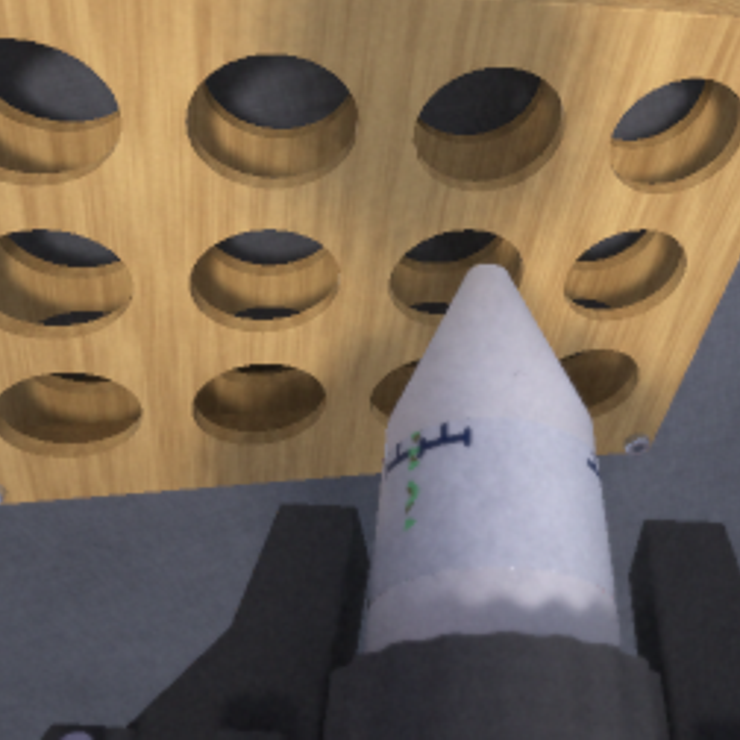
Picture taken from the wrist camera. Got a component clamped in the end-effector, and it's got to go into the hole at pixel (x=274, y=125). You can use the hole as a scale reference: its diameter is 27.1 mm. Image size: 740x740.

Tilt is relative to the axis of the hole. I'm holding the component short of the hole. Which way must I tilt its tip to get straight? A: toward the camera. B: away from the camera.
B
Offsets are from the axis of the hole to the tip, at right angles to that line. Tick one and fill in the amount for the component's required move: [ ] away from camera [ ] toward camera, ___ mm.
Toward camera, 17.3 mm
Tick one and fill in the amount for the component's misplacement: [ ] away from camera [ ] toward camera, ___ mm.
Away from camera, 17.3 mm
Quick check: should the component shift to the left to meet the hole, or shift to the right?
It should shift to the left.
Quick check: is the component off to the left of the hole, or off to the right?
It's off to the right.
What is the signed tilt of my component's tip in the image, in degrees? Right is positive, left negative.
9.9°
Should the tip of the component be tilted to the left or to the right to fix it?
The tip should be tilted to the left.
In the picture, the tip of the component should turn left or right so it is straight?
left
